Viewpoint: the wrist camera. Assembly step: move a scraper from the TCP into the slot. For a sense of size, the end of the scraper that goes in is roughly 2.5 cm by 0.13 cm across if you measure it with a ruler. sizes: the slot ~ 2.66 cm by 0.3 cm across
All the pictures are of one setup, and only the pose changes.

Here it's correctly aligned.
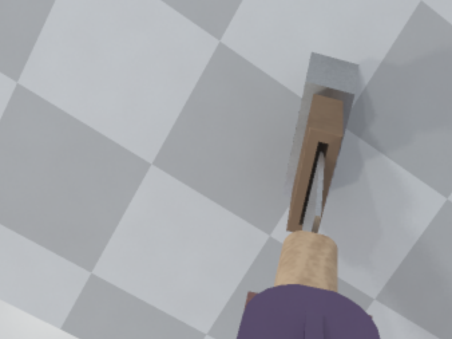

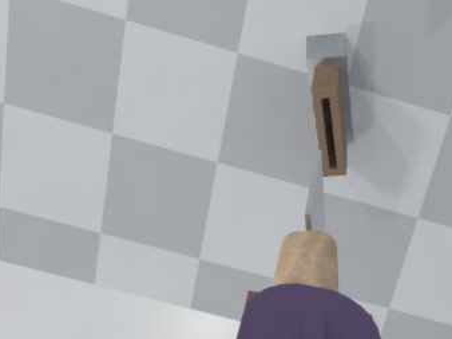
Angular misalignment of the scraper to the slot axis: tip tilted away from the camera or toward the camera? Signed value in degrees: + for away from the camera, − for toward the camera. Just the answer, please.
0
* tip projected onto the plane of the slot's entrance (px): (328, 115)
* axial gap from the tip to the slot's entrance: 54.7 mm

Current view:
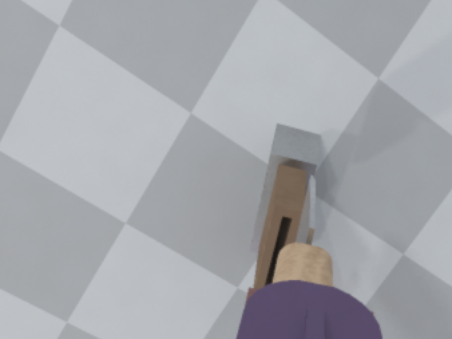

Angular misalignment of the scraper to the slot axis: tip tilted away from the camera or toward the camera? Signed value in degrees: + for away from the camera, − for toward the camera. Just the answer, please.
6
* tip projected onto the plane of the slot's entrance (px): (303, 206)
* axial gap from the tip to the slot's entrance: 2.1 mm
